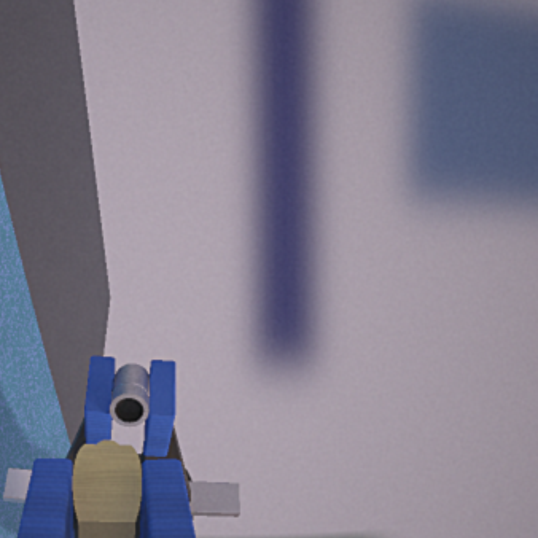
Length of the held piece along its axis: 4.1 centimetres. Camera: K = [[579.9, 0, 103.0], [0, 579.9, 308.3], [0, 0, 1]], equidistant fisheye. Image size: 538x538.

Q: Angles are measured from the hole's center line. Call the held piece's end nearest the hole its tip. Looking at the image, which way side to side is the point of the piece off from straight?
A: Left
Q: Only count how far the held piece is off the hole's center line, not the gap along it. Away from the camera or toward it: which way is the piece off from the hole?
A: toward
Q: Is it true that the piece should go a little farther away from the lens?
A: Yes
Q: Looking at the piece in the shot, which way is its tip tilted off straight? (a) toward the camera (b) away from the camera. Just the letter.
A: b
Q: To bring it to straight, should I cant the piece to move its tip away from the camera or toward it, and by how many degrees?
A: Tip toward the camera, 4°
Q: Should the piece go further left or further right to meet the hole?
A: right
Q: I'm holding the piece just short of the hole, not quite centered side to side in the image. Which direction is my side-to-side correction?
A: Rightward.
